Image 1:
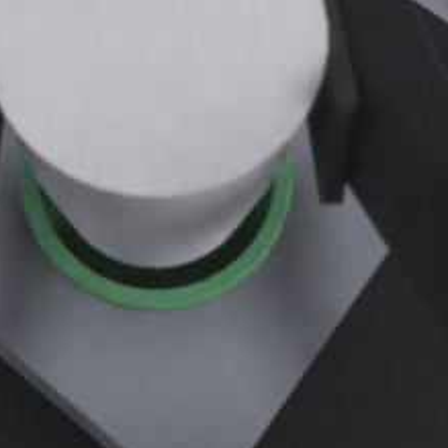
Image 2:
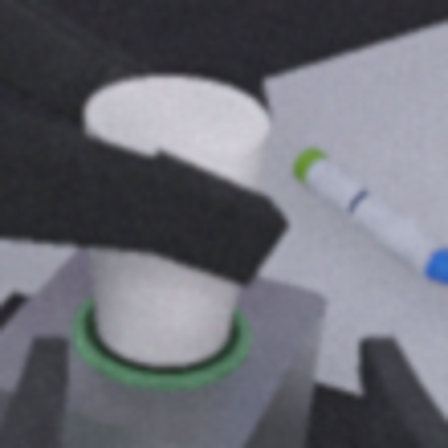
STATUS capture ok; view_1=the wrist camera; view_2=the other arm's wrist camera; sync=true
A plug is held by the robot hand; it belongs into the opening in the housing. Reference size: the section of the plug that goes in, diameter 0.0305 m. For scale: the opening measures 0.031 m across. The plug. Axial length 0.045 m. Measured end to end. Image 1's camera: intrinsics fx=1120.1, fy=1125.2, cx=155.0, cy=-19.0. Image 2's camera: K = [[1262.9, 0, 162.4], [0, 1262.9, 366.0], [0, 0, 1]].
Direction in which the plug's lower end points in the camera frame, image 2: [-0.06, 0.80, 0.60]
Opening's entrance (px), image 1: [156, 168]
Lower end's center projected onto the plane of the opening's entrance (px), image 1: [155, 167]
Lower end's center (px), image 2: [162, 325]
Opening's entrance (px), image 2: [162, 326]
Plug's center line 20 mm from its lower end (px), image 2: [169, 238]
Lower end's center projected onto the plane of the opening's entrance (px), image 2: [162, 326]
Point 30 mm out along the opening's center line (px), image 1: [156, 86]
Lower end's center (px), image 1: [155, 167]
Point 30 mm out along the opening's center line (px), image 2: [171, 192]
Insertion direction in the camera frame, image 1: [0.00, 0.44, 0.90]
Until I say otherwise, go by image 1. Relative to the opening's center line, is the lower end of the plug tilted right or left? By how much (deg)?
0°
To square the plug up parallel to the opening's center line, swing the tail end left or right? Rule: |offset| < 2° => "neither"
neither
